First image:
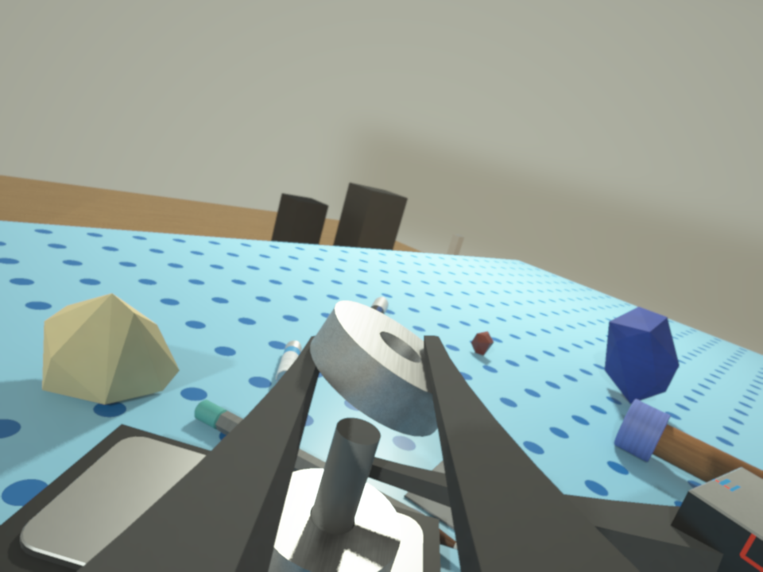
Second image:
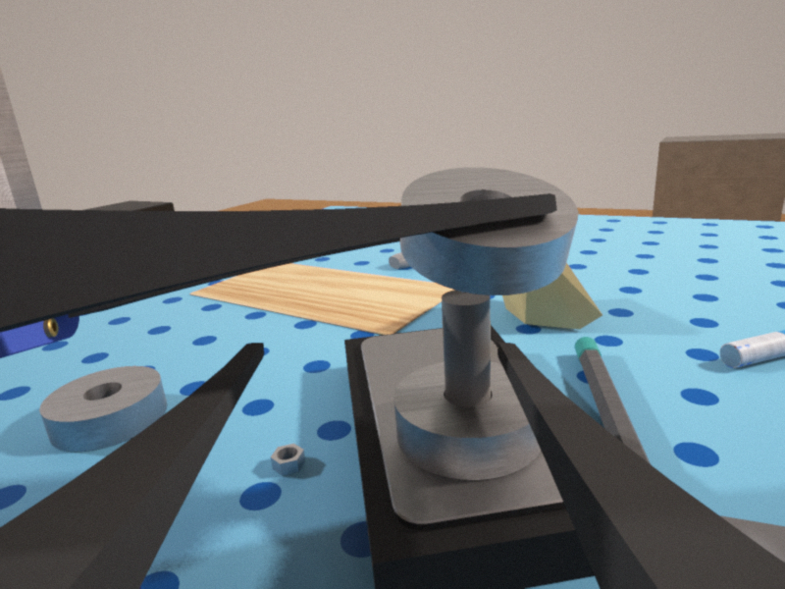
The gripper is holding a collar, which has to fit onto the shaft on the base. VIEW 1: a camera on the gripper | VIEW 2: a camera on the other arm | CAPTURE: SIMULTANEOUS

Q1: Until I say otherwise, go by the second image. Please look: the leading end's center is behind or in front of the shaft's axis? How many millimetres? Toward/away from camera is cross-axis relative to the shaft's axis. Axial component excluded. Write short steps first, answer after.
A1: The second image: leading end at (481, 247), shaft at (465, 296)
The first image: leading end at (374, 382), shaft at (358, 430)
Let g be the gap along the axis, d the offset away from the second image's camera, and s the offset to the right in the second image
s ≈ 4.5 mm
In the second image it looks 12.8 mm out along the axis: 0.94 g + 0.34 d - 0.01 s = 12.8
In the first image it looks 0.4 mm across the axis (right is positive): -0.97 d + 0.26 s = 0.4
Solving: g = 13.4 mm, d = 0.8 mm
Answer: Behind, 0.8 mm
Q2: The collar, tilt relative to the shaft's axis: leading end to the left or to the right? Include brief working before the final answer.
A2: Leading end at (481, 247)
10 mm back along its center line: (486, 213)
If it were straight, that would be at (481, 209)
The difference has a component of 5.0 px to the right
At about 4.0 px/mm, that's 5.0 / 4.0 = 1.2 mm
Its upper end leans asin(1.2 / 10) = 7° that way, so its leading end points to the left
Answer: Left
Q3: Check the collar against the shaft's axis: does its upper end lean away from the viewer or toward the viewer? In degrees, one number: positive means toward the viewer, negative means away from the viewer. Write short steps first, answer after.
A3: If it were straight, the collar would be seen about 75° from end-on
It's seen about 59° from end-on
Its upper end leans 75 - 59 = 16° toward the viewer, so its leading end points away from the viewer
Answer: 16
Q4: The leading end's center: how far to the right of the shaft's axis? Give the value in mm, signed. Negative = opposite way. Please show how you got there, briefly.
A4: Leading end at (481, 247), shaft at (465, 296)
Gap along the axis ≈ 13.4 mm
Pushed straight on, it lands at (482, 295)
Its miss has a component of 16.9 px to the right
Scale that way ≈ 3.73 px/mm
Offset = 16.9 / 3.73 = 4.5 mm
Answer: 4.5
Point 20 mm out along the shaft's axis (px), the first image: (377, 368)
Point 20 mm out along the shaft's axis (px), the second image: (463, 224)
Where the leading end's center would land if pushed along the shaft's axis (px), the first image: (362, 422)
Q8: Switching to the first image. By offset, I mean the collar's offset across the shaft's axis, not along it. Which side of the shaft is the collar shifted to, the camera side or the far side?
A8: The far side, 4.6 mm.
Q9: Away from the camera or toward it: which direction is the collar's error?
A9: Away from the camera.
